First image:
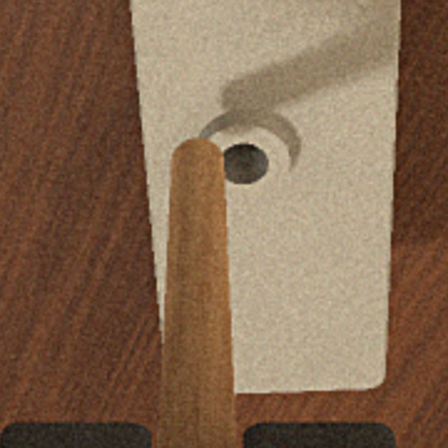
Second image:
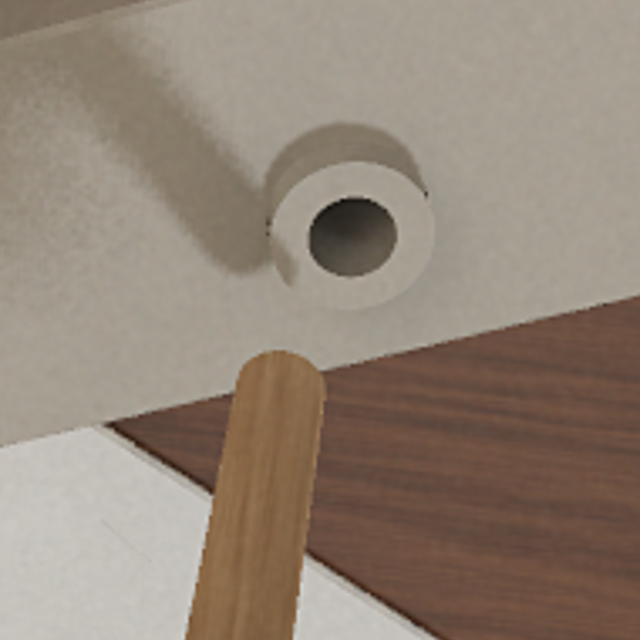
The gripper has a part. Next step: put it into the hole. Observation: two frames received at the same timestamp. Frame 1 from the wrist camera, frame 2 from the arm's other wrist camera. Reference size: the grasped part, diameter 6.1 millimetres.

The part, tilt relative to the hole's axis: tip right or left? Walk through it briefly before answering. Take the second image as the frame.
Tip at [281, 384]
20 mm back along its center line: [251, 564]
If it were straight, that would be at [302, 557]
The difference has a component of 51.9 px left
At about 16.72 px/mm, that's 51.9 / 16.72 = 3.1 mm
Its tail end leans asin(3.1 / 20) = 9° that way, so its tip points right
So: Right
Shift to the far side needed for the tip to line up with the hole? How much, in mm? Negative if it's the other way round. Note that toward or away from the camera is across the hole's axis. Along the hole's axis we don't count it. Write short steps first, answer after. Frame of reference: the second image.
The second image: tip at [281, 384], hole at [352, 237]
The first image: tip at [197, 159], hole at [243, 164]
Let g be the gap along the axis, d the offset away from the second image's camera, and s the offset to the right in the second image
s ≈ -6.5 mm
In the second image it looks 8.7 mm out along the axis: 0.46 g + 0.89 d + 0.05 s = 8.7
In the first image it looks -0.8 mm out along the axis: 0.59 g - 0.08 d + 0.81 s = -0.8
Solving: g = 8.4 mm, d = 5.8 mm
So: -5.8
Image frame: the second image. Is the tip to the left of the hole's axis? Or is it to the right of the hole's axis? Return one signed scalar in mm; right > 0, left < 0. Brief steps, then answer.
Tip at [281, 384], hole at [352, 237]
Gap along the axis ≈ 8.3 mm
Pushed straight in, it lands at [273, 324]
Its miss has a component of 91.7 px left
Scale that way ≈ 14.08 px/mm
Offset = 91.7 / 14.08 = 6.5 mm
So: -6.5
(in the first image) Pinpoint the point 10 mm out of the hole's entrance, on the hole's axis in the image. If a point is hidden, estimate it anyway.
[246, 214]
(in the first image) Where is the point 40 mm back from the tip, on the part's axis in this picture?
[197, 373]
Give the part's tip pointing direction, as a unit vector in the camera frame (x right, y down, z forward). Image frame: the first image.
[0.00, -0.39, 0.92]
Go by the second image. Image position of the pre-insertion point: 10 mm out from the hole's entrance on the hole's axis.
[367, 306]
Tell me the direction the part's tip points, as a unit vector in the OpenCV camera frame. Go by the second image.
[0.15, -0.55, 0.82]
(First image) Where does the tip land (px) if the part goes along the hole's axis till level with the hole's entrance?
[197, 119]
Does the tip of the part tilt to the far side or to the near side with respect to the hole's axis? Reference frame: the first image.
Far side
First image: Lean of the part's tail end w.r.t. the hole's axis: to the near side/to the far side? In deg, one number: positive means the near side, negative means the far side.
9
